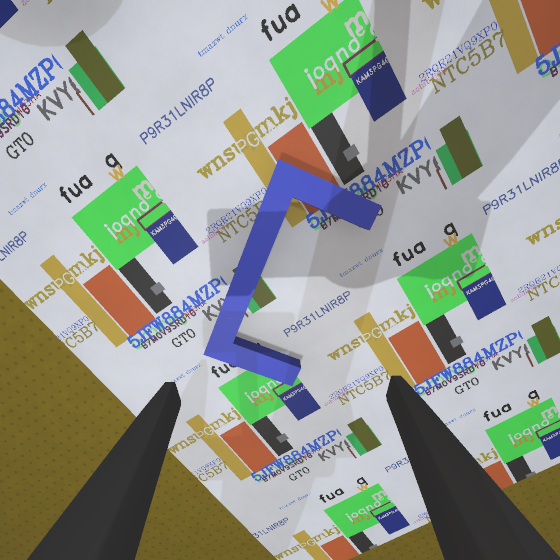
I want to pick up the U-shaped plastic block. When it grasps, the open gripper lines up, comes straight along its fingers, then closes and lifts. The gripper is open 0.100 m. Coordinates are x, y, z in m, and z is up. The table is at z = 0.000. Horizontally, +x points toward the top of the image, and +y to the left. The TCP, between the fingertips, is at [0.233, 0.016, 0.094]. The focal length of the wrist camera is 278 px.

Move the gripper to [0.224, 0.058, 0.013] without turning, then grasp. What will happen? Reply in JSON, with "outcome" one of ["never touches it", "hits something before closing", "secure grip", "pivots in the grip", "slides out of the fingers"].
{"outcome": "slides out of the fingers"}

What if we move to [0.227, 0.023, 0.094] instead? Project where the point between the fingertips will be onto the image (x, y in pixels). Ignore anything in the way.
[267, 400]
